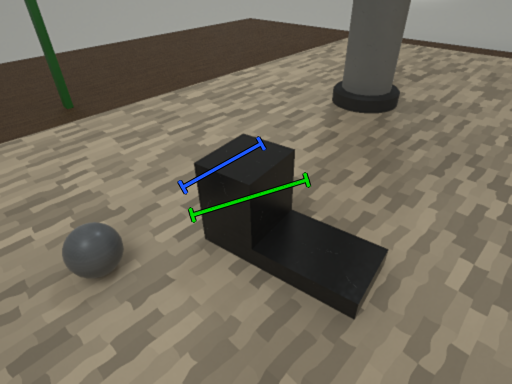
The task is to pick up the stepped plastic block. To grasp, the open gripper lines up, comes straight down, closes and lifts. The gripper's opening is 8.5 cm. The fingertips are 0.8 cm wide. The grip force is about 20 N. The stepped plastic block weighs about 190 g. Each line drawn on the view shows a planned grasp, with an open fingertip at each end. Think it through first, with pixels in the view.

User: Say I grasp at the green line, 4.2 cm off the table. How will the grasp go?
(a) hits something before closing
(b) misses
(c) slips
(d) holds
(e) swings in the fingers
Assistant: Open fingertips: [192, 215] and [306, 180]
Way in: clear.
The fingers overlap it by 2.4 cm from their tips.
Width at the pads: 5.8 cm
Once gripped, the pads press on it about 30° from head-on.
Weight: about 190 g
Center of mass: [265, 212], 0.2 cm horizontally from the middle of where it's gripped
The pads can hold that.
Answer: d
